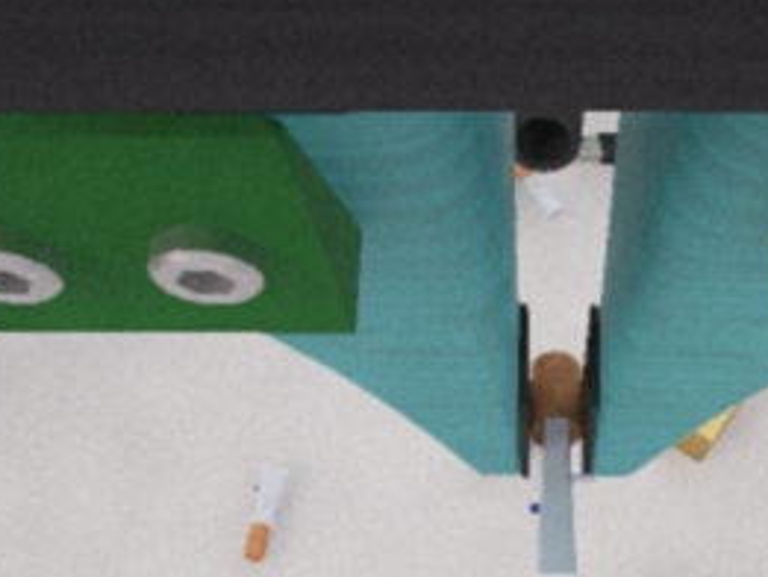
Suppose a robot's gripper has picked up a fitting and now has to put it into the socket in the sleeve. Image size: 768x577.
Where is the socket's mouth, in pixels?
(542, 142)
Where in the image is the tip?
(555, 367)
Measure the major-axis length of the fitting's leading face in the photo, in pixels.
50 px
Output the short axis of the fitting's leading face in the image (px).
34 px
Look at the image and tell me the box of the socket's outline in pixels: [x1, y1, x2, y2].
[516, 118, 569, 164]
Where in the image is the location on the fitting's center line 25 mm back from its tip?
(556, 535)
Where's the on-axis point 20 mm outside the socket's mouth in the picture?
(533, 242)
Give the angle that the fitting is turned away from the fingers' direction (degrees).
68 degrees
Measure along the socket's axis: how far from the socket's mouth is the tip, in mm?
28.4 mm
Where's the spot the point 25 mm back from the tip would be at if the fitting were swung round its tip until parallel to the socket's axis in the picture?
(545, 533)
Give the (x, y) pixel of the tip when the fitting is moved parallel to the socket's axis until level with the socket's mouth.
(564, 219)
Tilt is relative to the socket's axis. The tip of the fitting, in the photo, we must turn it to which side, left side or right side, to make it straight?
right
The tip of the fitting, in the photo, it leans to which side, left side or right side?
left
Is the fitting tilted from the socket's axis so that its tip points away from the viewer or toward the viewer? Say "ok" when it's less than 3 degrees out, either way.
ok
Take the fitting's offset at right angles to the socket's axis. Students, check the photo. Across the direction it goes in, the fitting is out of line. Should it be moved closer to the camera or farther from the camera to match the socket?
Closer
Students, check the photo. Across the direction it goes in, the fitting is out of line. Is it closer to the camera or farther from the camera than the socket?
Farther
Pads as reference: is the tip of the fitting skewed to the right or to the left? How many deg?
0 degrees
